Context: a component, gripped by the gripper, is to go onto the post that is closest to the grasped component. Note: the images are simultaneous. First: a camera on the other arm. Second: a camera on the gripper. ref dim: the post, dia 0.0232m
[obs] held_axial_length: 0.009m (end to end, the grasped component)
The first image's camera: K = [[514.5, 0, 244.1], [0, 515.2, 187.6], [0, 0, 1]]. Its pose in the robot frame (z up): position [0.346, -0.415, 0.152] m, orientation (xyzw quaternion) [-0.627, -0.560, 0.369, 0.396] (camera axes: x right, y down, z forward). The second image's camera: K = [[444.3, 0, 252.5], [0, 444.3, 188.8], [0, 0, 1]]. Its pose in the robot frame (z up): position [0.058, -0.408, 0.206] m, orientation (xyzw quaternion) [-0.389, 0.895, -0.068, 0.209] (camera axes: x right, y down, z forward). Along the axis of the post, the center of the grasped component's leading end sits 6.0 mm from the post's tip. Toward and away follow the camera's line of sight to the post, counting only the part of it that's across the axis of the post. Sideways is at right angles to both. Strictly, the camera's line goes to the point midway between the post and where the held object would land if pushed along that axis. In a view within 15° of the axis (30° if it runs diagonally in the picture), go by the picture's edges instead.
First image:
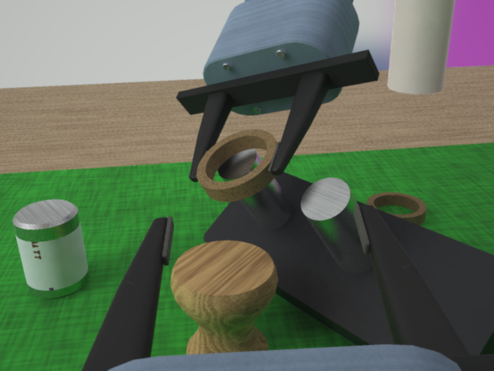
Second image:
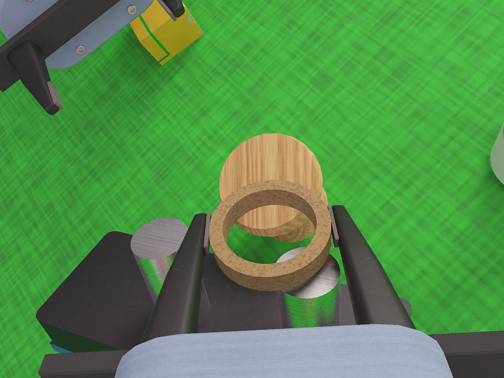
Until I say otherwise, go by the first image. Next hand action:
Swing the component's rear end 6° to the left and 5° toward the viewer, pivoting on its leading end. Shift the component 15.7 mm away from the viewer. Then slide it straight on.
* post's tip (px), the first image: (236, 161)
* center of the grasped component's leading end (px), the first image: (242, 170)
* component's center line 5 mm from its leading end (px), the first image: (238, 163)
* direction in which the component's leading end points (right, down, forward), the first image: [0.40, 0.69, 0.60]
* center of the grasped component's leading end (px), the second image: (271, 239)
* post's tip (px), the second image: (306, 271)
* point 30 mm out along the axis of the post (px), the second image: (301, 206)
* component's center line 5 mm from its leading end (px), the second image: (270, 230)
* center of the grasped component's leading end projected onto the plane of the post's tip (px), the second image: (273, 250)
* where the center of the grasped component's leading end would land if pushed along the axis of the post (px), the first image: (248, 178)
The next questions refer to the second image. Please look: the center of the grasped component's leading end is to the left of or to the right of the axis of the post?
left
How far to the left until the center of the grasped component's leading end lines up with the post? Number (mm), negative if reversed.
-11.0
